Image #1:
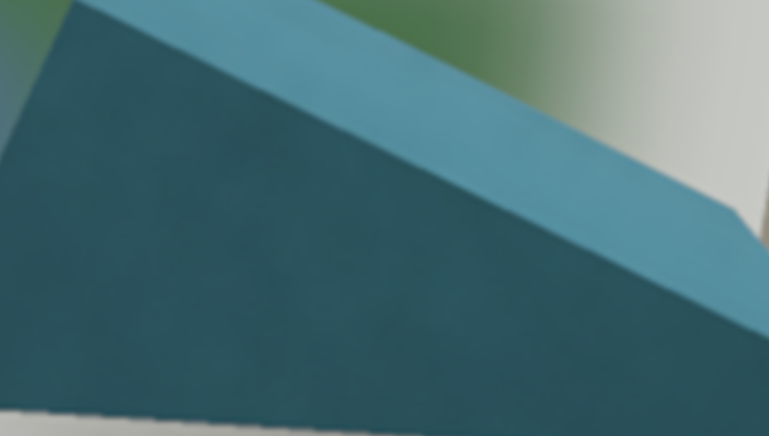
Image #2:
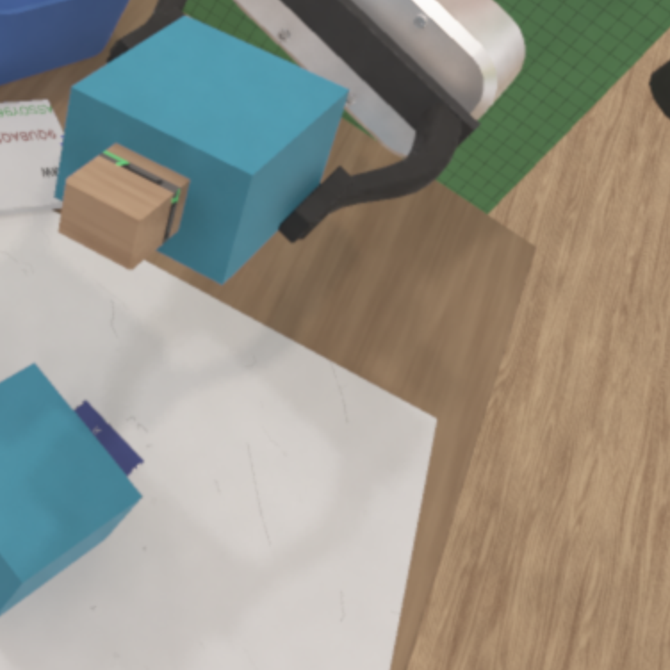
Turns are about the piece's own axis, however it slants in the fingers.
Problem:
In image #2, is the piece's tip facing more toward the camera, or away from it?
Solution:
Toward
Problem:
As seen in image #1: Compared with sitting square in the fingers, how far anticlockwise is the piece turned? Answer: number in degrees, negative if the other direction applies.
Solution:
-22.2
